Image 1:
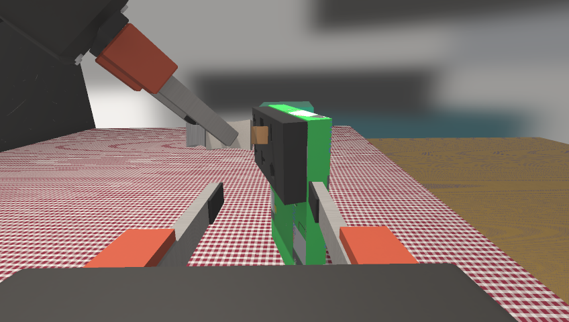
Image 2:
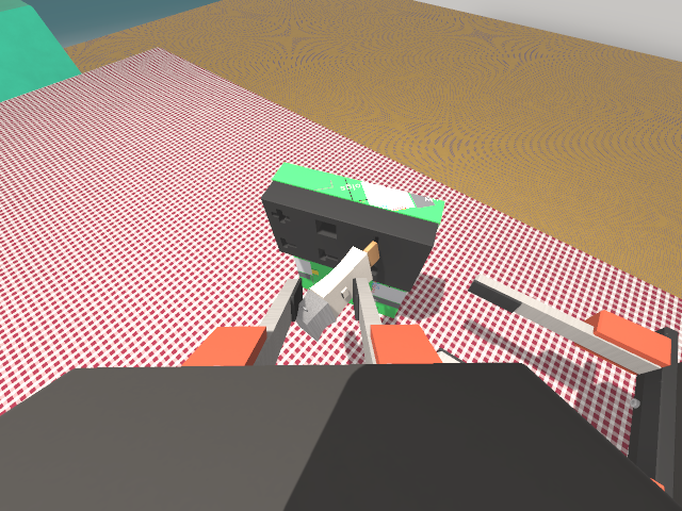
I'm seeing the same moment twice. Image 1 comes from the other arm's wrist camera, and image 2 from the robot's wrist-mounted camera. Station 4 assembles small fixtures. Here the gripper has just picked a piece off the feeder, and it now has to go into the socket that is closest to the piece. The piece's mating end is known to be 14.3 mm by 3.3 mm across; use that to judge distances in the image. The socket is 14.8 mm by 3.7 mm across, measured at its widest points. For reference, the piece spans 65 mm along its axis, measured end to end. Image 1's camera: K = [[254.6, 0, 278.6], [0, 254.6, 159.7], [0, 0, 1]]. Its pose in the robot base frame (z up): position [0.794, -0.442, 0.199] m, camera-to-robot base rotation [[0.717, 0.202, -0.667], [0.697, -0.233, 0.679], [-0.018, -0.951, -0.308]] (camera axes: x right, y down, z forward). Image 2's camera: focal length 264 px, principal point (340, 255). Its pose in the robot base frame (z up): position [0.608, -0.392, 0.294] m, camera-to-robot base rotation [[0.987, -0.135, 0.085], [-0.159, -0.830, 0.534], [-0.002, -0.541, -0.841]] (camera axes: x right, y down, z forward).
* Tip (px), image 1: (268, 135)
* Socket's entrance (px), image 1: (271, 132)
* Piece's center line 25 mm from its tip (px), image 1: (237, 135)
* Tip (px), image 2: (376, 249)
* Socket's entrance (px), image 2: (374, 243)
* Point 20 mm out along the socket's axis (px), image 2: (365, 269)
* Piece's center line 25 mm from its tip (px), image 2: (351, 275)
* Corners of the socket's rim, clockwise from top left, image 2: (373, 235), (379, 237), (376, 250), (371, 249)
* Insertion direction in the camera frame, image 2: [0.34, -0.79, 0.51]
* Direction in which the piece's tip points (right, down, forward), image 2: [0.66, -0.63, 0.41]
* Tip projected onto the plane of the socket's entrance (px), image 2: (377, 245)
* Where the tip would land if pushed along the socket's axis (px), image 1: (271, 134)
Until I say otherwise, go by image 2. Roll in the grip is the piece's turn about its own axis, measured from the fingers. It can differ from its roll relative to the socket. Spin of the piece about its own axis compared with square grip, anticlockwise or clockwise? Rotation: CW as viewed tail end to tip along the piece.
Anticlockwise
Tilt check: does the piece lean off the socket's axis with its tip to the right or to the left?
Right
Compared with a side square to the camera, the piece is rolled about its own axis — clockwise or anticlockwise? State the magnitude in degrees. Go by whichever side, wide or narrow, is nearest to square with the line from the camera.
34° anticlockwise
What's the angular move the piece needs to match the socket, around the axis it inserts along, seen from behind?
17 degrees clockwise
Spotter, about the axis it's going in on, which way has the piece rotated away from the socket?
Counterclockwise
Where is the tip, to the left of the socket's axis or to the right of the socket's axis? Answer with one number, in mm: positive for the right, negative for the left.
2.3
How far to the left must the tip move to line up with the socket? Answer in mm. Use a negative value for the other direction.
2.3
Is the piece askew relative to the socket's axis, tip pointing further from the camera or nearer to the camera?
Nearer
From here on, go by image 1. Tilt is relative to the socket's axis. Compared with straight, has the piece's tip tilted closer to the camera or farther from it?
Closer to the camera.
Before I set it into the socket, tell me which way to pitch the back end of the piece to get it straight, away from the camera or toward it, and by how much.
Toward the camera by 21°
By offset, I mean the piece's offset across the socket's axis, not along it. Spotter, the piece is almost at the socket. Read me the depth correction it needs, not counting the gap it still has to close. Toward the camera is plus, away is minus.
-1.8 mm
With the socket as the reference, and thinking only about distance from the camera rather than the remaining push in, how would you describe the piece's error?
Closer to the camera than the target
